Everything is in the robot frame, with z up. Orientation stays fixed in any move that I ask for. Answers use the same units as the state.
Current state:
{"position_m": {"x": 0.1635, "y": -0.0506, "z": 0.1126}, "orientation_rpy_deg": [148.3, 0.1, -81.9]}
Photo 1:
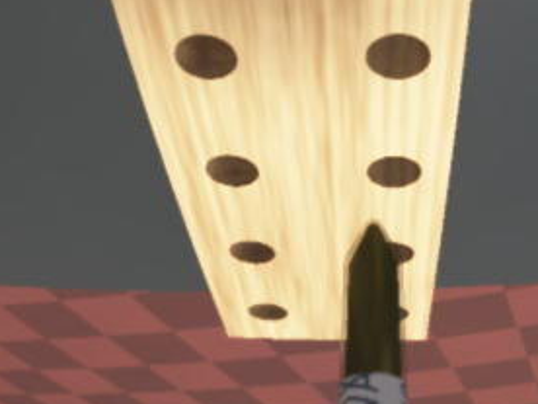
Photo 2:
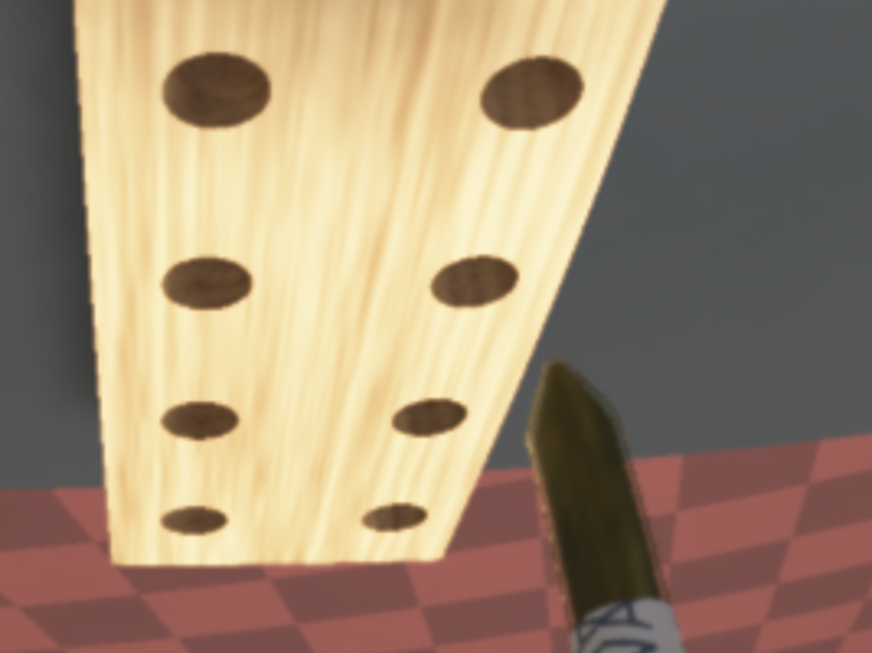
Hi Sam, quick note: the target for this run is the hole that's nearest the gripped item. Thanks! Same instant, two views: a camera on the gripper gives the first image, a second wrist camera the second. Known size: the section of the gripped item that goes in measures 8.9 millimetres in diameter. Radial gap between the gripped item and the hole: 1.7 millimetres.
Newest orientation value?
[148.3, 0.1, -81.9]
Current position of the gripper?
{"x": 0.1635, "y": -0.0506, "z": 0.1126}
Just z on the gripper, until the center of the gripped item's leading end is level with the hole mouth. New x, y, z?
{"x": 0.1635, "y": -0.0506, "z": 0.0762}
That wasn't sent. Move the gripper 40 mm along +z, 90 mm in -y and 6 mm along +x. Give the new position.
{"x": 0.1695, "y": -0.1406, "z": 0.1526}
